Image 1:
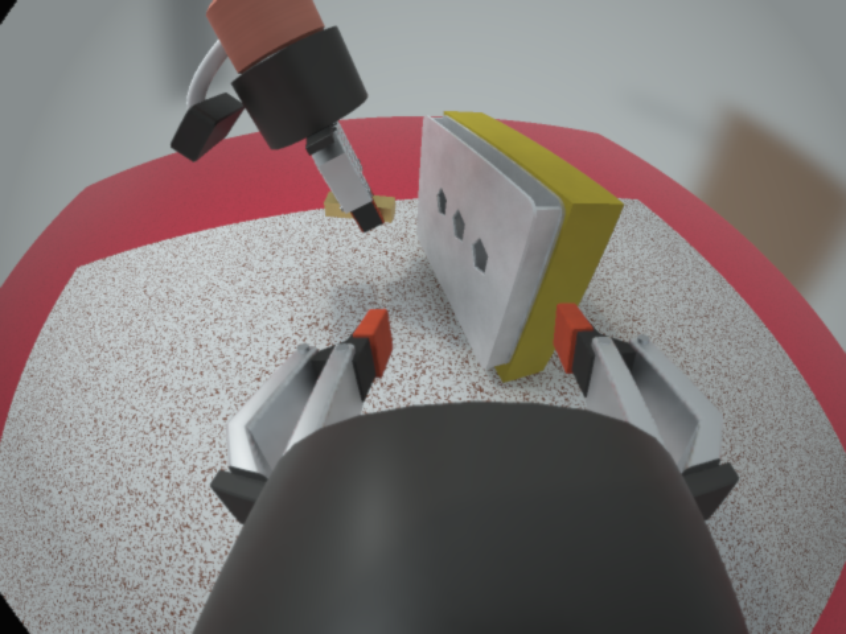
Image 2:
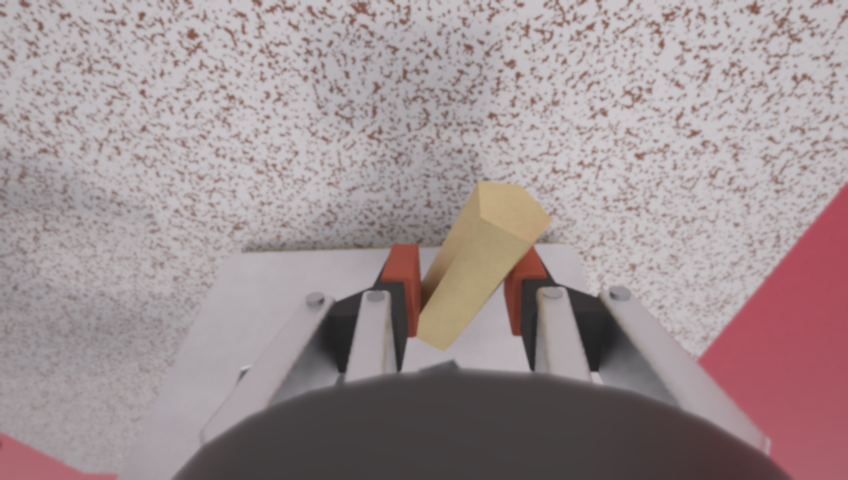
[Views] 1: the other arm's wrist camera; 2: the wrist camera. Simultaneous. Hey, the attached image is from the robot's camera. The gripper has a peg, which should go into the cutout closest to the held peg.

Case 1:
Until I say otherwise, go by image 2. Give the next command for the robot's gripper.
Tilt the peg's tail end 23° to the left and 5° further from the camera, pivoting on its tip. Shift the peg 3.1 mm nearer to the camera. Then push it straight in.

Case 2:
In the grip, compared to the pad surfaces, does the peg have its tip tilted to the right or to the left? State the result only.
Left

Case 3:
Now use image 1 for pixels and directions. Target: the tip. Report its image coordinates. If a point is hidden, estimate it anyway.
[393, 210]

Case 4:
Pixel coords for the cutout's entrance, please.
[441, 202]

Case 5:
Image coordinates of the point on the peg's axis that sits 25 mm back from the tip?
[364, 207]

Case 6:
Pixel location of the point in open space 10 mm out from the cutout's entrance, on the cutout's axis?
[430, 203]

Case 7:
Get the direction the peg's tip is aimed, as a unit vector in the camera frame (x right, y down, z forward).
[0.99, 0.14, 0.03]

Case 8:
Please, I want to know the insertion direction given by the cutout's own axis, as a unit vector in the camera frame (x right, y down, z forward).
[0.94, -0.18, 0.29]

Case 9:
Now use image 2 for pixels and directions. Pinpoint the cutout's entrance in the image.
[443, 385]

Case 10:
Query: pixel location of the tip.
[434, 322]

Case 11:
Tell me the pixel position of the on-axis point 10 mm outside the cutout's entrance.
[442, 374]

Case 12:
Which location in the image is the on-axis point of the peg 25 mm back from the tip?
[463, 281]

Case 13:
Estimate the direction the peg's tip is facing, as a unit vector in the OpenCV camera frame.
[-0.32, 0.63, 0.71]

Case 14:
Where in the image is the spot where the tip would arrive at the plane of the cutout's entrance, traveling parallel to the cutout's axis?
[441, 378]

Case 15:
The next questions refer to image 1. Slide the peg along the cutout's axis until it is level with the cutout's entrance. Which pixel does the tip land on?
[441, 205]

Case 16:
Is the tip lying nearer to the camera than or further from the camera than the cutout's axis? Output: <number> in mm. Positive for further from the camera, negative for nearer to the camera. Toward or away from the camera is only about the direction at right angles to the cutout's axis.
0.8

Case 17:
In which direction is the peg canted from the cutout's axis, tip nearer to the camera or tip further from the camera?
Nearer
